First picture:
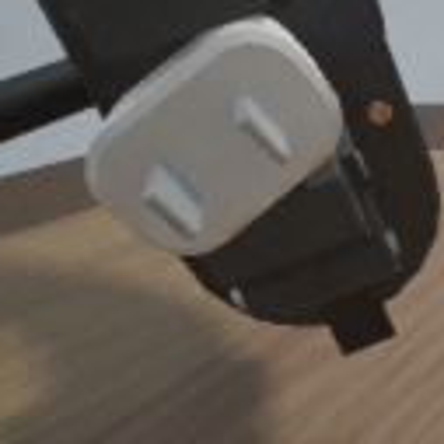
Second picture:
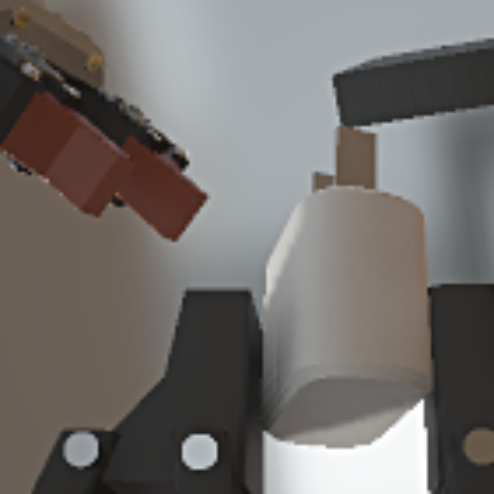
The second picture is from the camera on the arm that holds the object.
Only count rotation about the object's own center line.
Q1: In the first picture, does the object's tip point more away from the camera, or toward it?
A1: toward
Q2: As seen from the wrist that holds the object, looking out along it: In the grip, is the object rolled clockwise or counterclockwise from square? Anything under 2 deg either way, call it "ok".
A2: clockwise
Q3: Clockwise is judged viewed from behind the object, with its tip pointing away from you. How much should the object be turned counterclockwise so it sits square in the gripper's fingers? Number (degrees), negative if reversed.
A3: 19.3
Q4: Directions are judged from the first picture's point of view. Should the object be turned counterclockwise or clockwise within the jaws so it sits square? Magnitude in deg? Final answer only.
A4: 19.3 deg clockwise
